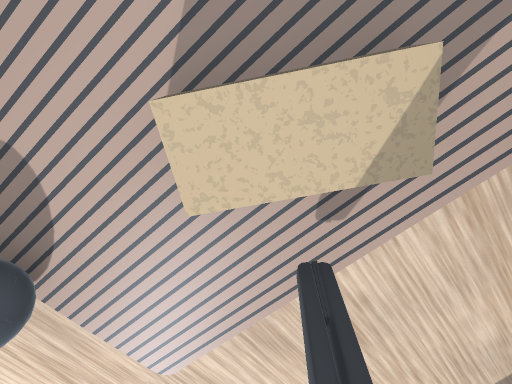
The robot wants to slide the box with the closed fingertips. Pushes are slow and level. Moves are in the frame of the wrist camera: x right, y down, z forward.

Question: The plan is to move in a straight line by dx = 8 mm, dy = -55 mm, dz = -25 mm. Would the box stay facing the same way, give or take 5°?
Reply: No

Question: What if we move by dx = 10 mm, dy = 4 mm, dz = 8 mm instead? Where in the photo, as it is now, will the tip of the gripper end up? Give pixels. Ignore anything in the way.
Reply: (329, 271)

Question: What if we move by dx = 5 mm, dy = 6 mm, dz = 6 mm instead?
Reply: (319, 277)

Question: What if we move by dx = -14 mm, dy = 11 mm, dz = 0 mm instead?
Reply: (283, 291)
